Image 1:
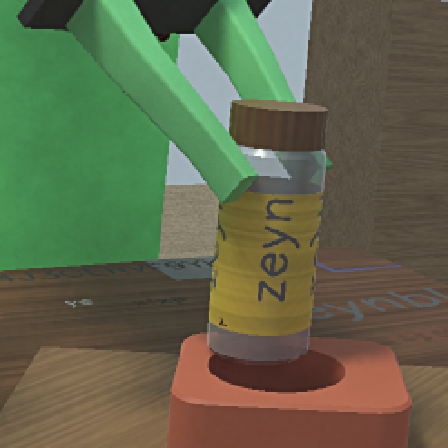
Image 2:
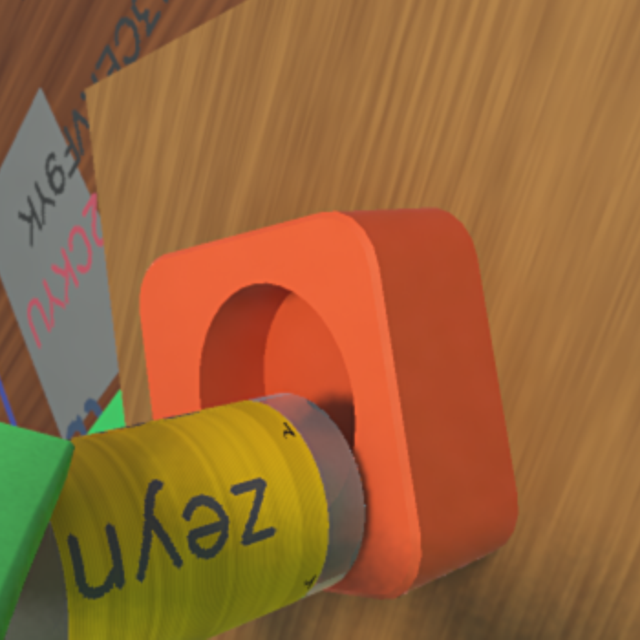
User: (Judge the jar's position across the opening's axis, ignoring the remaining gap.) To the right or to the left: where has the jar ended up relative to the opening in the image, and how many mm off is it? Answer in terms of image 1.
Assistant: To the left, 6.4 mm
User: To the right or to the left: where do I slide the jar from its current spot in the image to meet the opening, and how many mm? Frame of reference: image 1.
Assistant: To the right, 6.4 mm
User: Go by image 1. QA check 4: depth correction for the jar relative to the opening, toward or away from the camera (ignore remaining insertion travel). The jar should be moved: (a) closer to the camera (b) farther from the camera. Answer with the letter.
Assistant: a
